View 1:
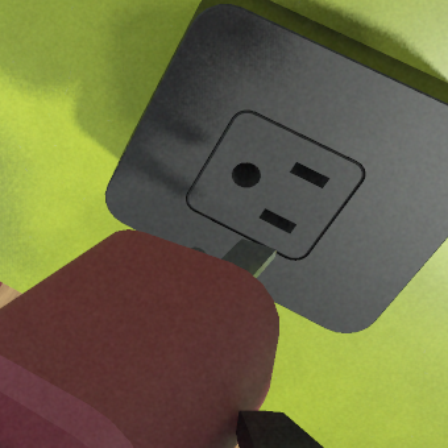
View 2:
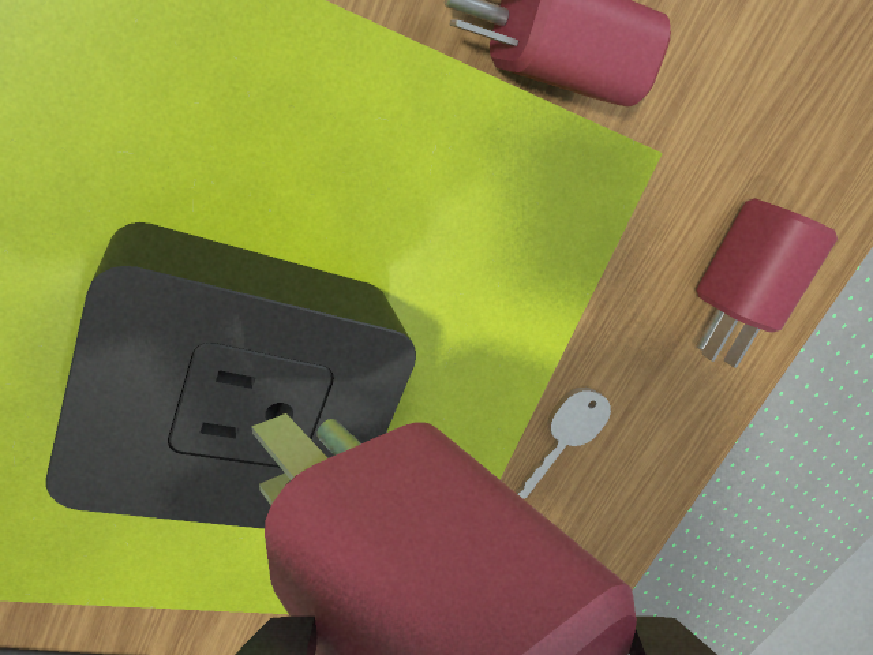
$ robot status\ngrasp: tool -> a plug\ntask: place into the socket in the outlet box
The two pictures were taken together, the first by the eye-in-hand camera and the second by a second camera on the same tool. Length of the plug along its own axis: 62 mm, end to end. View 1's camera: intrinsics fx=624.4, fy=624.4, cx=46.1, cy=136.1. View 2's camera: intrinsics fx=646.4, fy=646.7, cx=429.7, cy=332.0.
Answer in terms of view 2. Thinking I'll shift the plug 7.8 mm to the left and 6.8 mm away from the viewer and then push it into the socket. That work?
No. Swing the plug's rear end 21.1° to the left and 3.7° toward the viewer, pivoting on its tip. Twist it 22.1° clockwise, as seen from its rear end. Then make that move, and guide it straight in.
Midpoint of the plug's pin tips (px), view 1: (227, 267)
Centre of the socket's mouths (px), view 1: (271, 187)
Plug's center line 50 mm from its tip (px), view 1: (75, 421)
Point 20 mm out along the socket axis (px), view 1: (275, 233)
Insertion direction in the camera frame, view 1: [0.28, -0.35, 0.89]
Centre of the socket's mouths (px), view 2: (252, 409)
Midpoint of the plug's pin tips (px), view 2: (298, 440)
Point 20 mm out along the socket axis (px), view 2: (257, 467)
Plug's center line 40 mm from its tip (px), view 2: (436, 592)
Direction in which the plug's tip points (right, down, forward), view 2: [-0.61, -0.41, 0.68]
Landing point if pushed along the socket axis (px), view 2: (286, 376)
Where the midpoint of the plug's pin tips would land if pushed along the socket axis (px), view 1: (230, 211)
